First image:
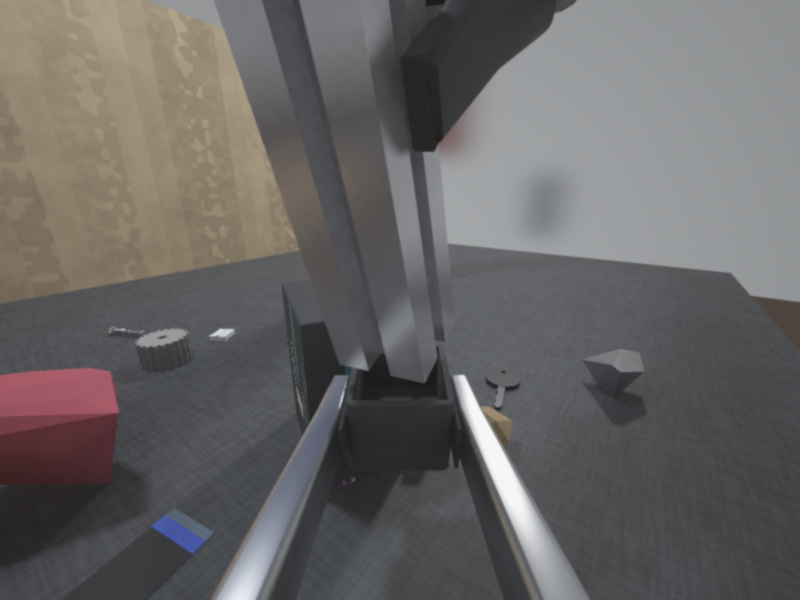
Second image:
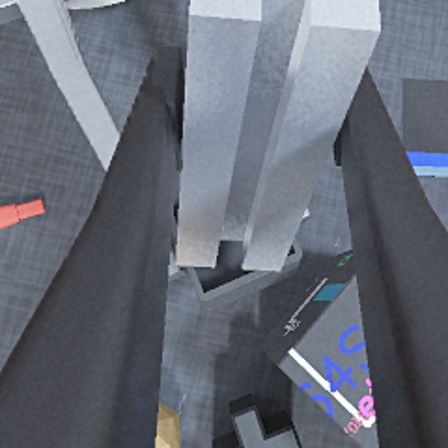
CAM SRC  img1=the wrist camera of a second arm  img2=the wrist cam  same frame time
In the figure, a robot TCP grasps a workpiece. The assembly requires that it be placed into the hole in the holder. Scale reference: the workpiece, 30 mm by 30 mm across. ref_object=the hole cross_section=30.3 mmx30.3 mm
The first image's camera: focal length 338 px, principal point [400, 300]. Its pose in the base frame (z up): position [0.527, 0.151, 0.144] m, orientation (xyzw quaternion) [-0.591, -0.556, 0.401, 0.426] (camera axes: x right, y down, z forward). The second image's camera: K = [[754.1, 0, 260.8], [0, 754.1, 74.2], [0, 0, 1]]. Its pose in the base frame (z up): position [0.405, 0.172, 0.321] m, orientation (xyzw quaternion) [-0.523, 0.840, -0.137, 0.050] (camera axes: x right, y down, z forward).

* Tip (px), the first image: [399, 342]
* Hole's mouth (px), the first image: [400, 369]
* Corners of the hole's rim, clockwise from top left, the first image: [361, 345], [438, 345], [448, 399], [351, 399]
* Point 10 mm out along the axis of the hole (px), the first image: [400, 346]
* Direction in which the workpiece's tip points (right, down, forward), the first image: [0.16, 0.83, 0.53]
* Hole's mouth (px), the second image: [231, 227]
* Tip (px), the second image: [230, 218]
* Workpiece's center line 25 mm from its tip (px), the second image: [237, 183]
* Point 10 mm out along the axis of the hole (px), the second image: [230, 220]
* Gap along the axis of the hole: 11.5 mm
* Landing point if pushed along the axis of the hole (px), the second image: [231, 227]
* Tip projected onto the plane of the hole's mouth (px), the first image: [399, 369]
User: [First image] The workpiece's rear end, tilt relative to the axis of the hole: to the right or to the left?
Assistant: Left
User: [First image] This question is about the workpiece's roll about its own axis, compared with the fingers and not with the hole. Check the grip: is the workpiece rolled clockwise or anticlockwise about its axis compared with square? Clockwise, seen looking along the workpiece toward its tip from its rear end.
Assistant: Clockwise
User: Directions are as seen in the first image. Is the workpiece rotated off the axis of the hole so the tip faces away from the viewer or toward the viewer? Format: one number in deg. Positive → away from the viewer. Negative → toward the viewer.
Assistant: 6
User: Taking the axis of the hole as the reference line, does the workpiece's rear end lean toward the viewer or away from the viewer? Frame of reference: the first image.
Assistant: Toward
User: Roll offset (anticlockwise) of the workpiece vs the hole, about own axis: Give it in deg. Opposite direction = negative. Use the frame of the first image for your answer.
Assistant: -25
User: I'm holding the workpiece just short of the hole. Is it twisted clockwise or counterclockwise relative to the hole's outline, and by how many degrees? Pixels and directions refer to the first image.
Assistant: Clockwise, 25 degrees.
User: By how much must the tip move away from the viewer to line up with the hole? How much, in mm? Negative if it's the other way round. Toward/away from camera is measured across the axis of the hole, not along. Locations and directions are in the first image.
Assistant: -0.1
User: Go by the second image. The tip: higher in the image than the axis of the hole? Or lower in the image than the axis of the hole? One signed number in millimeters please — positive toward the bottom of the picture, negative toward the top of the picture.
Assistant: 0.0
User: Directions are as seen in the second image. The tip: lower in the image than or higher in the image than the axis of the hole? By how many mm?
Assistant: 0.0 mm
